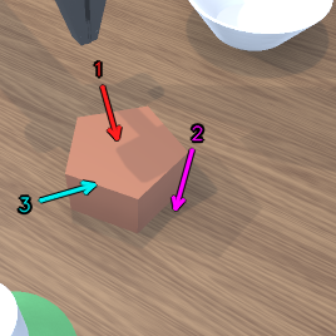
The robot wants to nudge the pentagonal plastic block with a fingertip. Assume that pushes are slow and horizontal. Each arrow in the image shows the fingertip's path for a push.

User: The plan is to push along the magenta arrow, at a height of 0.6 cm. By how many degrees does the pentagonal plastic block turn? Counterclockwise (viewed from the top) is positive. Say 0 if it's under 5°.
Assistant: -36
